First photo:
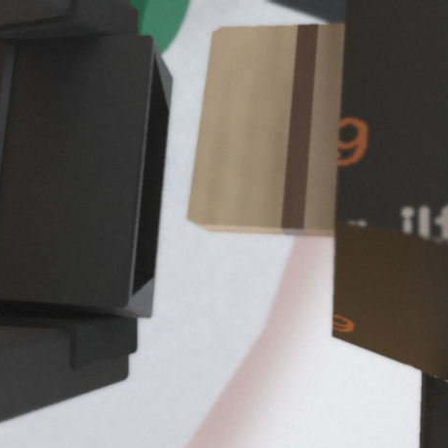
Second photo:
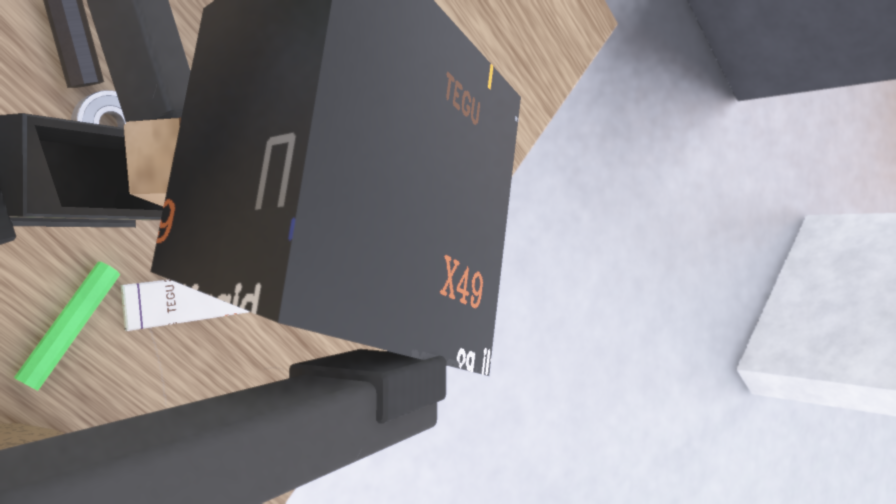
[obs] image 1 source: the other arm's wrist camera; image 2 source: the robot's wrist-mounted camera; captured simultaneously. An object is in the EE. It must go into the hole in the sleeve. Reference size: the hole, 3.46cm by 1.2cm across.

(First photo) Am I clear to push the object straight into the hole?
No. Turn the object 14 degrees counterclockwise, as seen from its back end. Shift the object 6.2 mm down in the image and 3.7 mm towards the camera. Then guide it straight in.
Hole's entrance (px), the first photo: (152, 182)
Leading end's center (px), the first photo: (204, 139)
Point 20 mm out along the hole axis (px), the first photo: (295, 185)
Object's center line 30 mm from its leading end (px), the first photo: (425, 142)
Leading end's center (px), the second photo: (188, 186)
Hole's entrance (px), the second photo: (128, 173)
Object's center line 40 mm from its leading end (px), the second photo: (388, 181)
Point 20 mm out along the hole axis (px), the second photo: (219, 170)
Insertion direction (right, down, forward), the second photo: [-0.89, -0.02, 0.45]
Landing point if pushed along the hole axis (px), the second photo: (160, 186)
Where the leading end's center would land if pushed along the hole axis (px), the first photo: (159, 139)

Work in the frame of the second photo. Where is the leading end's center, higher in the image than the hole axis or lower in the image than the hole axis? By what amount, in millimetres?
Lower, 2.4 mm

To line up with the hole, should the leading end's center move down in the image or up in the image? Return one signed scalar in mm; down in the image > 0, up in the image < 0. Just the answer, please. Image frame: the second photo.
-2.4
